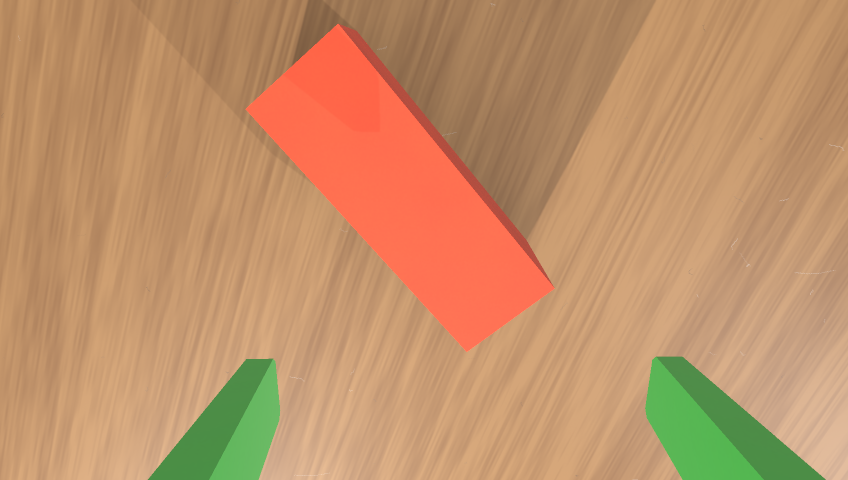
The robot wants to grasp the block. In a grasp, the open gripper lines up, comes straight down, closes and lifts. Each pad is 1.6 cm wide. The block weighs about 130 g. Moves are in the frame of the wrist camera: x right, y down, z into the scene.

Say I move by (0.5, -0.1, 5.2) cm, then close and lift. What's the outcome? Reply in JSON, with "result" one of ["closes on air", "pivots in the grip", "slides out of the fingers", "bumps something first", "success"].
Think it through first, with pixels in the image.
Open fingertips: (336, 338) and (596, 337)
Their height above the table: 3.8 cm
Way in: clear.
The fingers overlap it by 0.6 cm from their tips.
They meet a corner or a slope.
That's too steep for friction to hold.
Answer: {"result": "slides out of the fingers"}

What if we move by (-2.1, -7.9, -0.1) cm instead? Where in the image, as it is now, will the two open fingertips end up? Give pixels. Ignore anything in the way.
(181, 29) and (556, 29)

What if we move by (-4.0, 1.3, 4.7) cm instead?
(188, 388) and (458, 386)

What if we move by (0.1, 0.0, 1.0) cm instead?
(293, 375) and (637, 373)

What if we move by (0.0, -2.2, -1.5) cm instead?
(258, 294) and (678, 292)

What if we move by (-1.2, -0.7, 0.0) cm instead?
(225, 355) and (596, 353)

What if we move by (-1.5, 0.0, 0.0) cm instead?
(208, 386) and (580, 384)

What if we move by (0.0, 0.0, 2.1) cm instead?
(299, 364) and (615, 363)

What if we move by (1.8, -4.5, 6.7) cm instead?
(382, 204) and (622, 203)
